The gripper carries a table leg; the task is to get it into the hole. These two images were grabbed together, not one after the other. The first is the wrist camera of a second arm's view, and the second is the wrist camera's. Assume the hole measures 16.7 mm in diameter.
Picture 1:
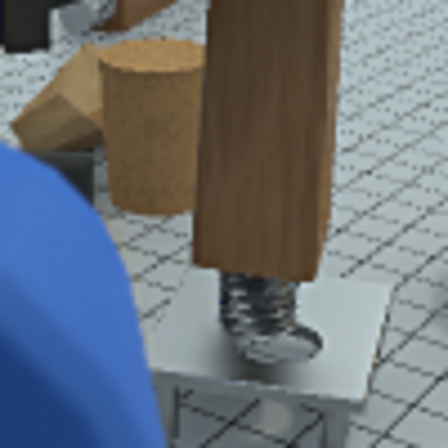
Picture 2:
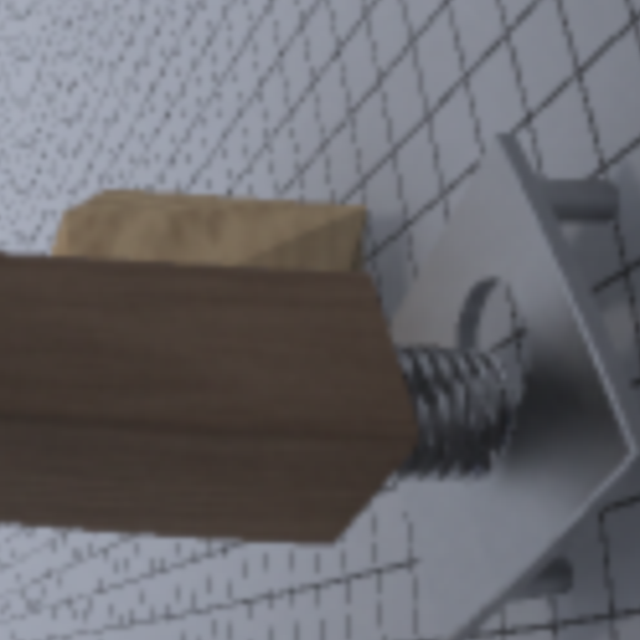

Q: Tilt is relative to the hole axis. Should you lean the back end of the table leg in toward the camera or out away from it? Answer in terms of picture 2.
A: away

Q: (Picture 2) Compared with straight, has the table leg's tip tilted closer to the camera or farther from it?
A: Farther from the camera.

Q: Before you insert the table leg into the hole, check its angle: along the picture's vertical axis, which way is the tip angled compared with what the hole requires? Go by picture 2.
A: Down

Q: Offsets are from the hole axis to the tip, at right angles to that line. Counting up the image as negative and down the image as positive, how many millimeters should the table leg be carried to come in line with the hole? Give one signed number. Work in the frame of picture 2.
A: -7.5 mm
